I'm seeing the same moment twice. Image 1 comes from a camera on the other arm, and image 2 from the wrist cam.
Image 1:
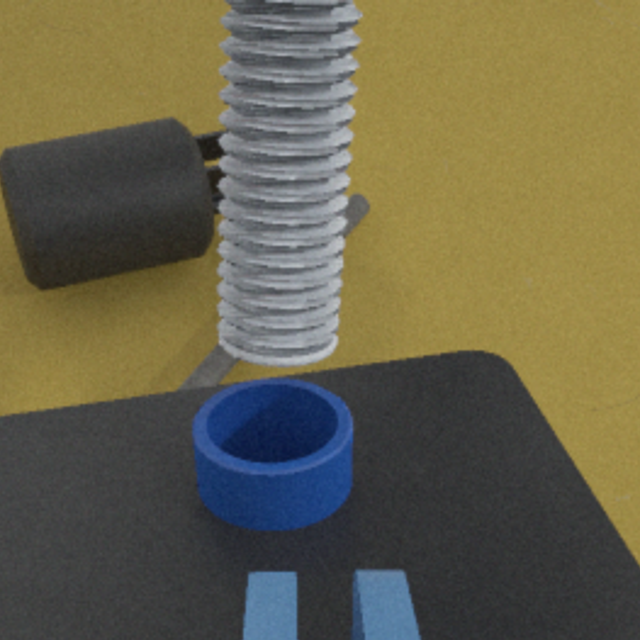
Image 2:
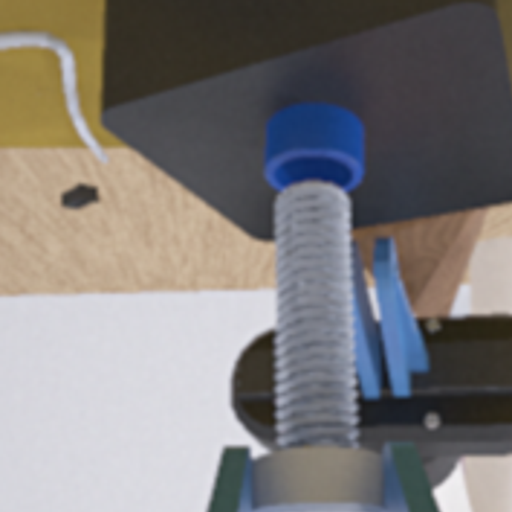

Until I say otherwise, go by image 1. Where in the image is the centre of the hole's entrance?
[272, 422]
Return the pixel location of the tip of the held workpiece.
[277, 343]
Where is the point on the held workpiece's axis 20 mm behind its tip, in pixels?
[284, 186]
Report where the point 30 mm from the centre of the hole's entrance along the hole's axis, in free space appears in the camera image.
[262, 206]
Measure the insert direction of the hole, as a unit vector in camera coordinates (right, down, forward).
[0.02, 0.71, 0.70]
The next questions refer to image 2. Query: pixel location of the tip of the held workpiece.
[312, 204]
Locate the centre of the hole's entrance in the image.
[313, 176]
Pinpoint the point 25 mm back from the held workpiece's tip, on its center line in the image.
[314, 316]
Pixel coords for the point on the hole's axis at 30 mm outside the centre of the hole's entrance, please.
[310, 312]
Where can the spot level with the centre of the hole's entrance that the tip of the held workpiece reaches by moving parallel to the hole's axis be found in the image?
[312, 163]
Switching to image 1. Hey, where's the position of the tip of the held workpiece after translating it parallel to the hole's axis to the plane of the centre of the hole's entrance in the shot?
[279, 398]
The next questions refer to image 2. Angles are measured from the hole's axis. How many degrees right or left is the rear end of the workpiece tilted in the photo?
2° right.
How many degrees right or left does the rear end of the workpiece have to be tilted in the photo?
2° left.
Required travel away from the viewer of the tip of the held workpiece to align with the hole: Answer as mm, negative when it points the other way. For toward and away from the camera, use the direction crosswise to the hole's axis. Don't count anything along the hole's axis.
5.4
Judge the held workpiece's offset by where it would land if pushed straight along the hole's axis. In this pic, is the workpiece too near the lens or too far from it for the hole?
Too near
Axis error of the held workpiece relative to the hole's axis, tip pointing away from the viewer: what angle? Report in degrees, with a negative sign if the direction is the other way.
9
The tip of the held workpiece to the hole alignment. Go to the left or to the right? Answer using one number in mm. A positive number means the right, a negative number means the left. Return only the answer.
0.2
